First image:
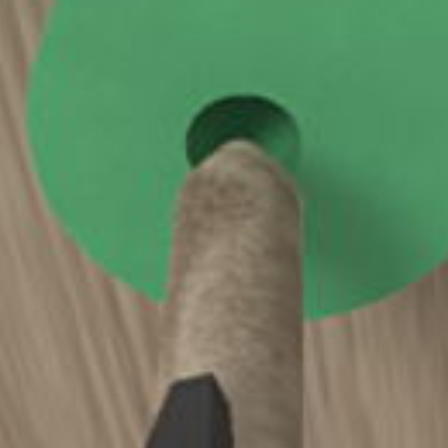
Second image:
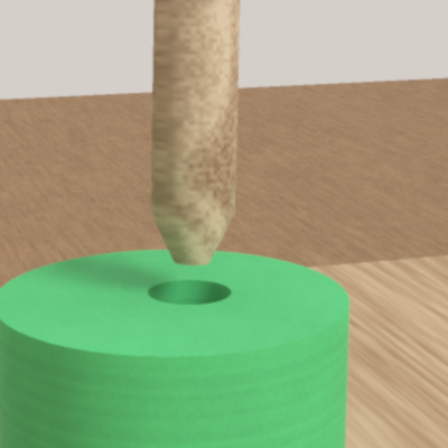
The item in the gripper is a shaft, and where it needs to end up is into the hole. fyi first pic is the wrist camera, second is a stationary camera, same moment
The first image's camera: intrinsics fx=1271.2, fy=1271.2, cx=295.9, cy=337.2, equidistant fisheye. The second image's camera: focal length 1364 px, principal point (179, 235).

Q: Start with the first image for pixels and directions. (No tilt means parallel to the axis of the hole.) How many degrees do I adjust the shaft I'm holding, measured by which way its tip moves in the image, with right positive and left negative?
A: -2°

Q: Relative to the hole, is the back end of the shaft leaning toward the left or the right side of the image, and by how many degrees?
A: Toward the left side, 2 degrees

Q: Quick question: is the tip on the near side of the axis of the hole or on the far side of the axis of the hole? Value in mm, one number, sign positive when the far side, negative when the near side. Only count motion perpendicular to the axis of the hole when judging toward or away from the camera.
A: -1.4

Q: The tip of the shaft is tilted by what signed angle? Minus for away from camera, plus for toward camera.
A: +5°

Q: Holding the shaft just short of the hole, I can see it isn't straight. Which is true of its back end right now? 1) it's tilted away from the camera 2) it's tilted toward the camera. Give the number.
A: 1
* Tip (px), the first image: (241, 161)
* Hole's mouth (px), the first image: (243, 145)
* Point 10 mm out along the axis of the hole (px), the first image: (243, 182)
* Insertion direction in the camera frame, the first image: [-0.04, -0.63, 0.77]
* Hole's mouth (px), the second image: (189, 292)
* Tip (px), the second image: (191, 262)
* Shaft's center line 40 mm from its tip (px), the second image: (195, 58)
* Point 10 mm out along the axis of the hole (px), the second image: (189, 243)
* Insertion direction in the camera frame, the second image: [0.00, 0.97, 0.25]
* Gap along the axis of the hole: 6.6 mm
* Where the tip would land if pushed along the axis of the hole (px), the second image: (191, 294)
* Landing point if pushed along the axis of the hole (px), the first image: (241, 137)
